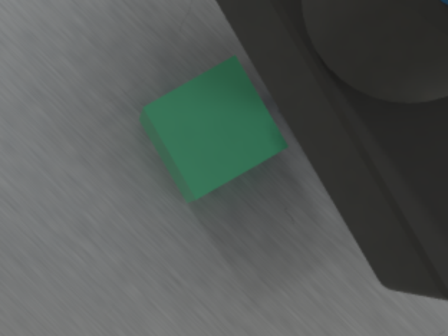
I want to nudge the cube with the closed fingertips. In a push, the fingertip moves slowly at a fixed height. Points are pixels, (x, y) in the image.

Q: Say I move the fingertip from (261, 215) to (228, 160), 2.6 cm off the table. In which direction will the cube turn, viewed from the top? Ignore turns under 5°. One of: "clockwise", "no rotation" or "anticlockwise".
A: no rotation
